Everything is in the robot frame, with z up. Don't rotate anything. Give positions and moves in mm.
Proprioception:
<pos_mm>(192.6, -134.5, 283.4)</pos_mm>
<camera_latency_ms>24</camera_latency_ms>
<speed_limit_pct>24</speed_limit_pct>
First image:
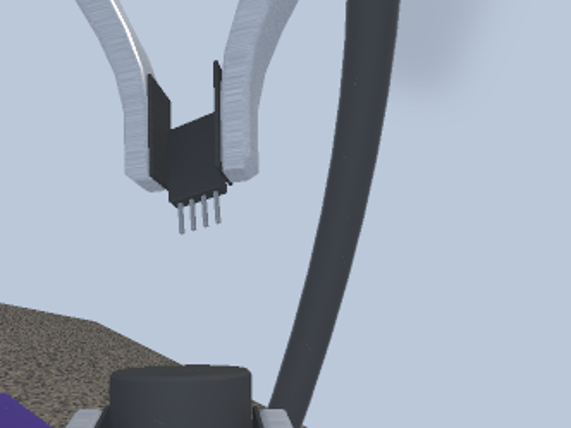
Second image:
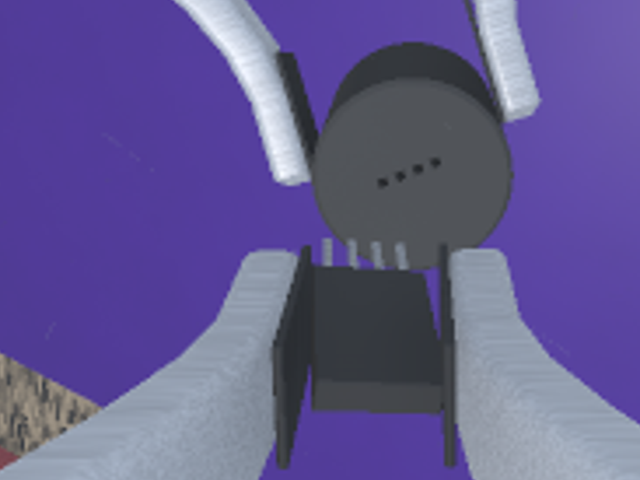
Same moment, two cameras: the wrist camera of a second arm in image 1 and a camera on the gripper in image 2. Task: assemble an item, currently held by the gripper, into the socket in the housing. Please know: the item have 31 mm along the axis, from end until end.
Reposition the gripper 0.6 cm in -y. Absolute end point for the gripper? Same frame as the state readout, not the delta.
(192.6, -140.5, 283.4)
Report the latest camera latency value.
24 ms
